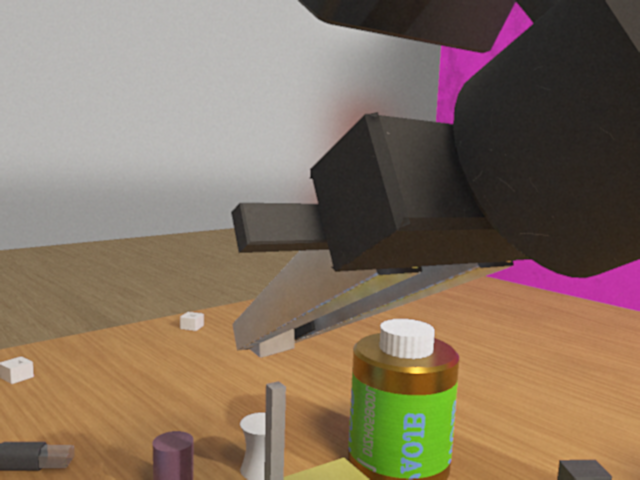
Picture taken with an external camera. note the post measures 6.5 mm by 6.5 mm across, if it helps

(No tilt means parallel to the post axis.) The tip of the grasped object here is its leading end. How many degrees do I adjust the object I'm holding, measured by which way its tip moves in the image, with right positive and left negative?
-4°
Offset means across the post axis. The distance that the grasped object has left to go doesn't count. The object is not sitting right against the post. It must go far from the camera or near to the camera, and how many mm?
Far from the camera, by 4.1 mm.
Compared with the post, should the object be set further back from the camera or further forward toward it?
Further back
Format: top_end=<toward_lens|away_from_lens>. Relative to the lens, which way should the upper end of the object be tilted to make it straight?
top_end=away_from_lens
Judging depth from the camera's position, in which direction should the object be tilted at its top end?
Away from the camera's position
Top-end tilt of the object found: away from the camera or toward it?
The top end is tilted 3° toward the camera.
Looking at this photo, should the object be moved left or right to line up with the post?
It should be moved right.
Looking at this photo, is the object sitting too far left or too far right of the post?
It's sitting too far left.
